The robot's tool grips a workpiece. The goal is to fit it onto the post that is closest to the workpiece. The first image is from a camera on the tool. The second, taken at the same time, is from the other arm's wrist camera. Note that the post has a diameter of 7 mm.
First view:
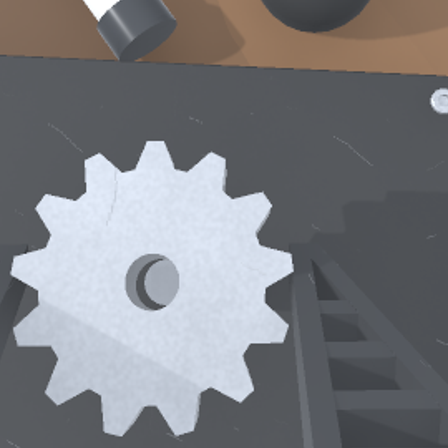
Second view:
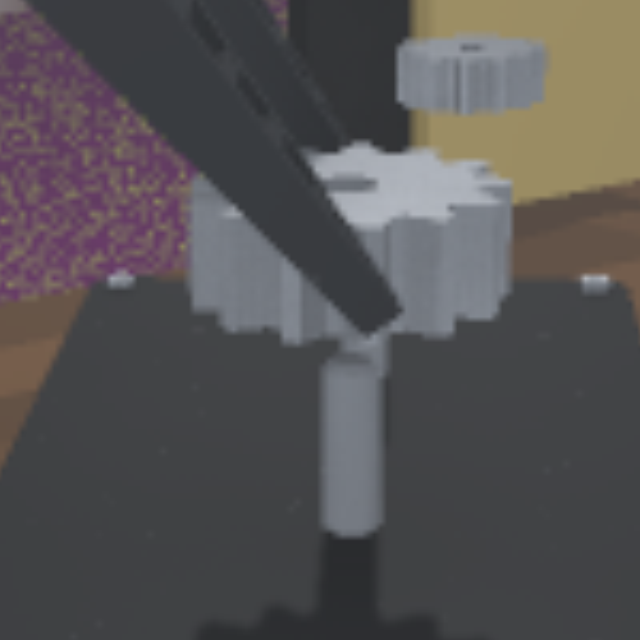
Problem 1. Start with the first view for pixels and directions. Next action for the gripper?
Move the workpiece 1 mm toward the top of the picture. Then guide it straight on.
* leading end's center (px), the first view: (160, 284)
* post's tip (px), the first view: (165, 281)
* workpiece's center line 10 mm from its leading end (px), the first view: (154, 282)
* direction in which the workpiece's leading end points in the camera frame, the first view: [-0.01, 0.33, 0.94]
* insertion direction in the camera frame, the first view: [0.00, 0.33, 0.94]
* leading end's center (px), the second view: (347, 294)
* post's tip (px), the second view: (352, 359)
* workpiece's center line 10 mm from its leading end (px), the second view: (347, 216)
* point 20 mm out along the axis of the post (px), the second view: (352, 202)
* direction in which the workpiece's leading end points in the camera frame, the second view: [0.06, 0.94, 0.34]
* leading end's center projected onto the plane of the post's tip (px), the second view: (346, 359)
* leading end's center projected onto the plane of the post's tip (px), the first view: (165, 286)
